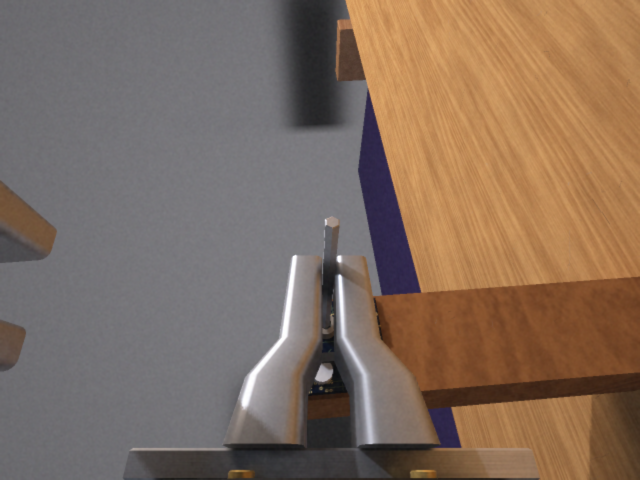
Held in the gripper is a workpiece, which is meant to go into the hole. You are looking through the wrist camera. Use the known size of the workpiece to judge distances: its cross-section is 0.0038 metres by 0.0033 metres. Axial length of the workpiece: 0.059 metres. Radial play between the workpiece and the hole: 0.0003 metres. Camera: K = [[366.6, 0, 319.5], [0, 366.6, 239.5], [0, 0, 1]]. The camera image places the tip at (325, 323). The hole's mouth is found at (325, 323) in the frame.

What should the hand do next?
Turn the workpiece 5° counterclockwise, as seen from its tail end. Then push it straight in.
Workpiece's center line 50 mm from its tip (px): (330, 244)
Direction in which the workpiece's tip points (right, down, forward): [-0.02, 0.58, 0.81]
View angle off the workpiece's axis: 23°
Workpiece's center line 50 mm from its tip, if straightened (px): (327, 249)
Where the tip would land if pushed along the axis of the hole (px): (325, 324)
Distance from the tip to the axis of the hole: 0.5 mm
